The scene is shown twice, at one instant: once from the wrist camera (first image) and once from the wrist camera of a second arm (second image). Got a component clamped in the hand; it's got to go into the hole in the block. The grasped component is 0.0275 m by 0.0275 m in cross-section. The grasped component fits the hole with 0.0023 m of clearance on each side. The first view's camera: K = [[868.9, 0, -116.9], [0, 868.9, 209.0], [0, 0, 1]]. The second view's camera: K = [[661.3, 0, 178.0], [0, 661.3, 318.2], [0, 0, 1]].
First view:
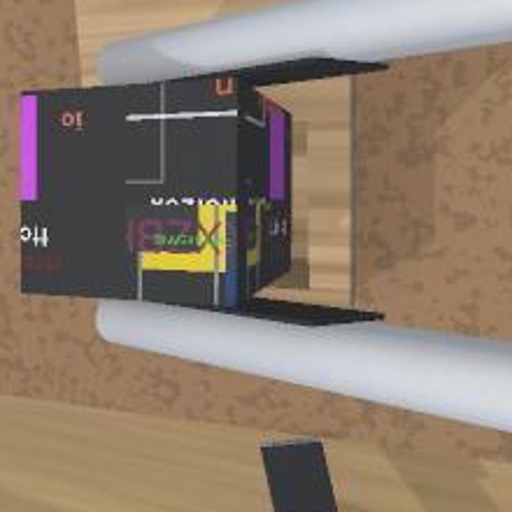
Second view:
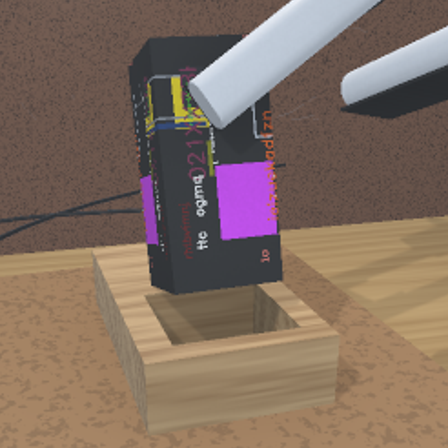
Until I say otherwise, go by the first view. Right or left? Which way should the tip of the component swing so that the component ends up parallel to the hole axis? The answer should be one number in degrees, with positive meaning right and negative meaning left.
-2.6
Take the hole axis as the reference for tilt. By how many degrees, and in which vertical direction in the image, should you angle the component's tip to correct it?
16.1° up
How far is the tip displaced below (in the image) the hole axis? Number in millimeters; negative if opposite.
-4
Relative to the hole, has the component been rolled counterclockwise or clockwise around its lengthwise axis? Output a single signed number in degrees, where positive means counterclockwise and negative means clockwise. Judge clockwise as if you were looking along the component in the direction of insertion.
+0.3
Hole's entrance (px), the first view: [215, 206]
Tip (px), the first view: [210, 192]
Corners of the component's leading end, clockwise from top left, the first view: [135, 121], [292, 114], [291, 269], [135, 263]
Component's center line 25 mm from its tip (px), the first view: [179, 192]
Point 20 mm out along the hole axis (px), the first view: [193, 240]
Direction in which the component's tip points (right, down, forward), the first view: [0.52, -0.02, 0.86]
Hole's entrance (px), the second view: [217, 310]
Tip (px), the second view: [213, 283]
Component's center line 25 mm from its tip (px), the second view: [204, 185]
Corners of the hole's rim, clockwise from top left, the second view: [143, 295], [254, 280], [301, 327], [172, 346]
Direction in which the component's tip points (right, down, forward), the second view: [0.10, 0.98, 0.16]
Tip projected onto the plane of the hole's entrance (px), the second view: [213, 303]
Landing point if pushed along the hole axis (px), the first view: [215, 184]
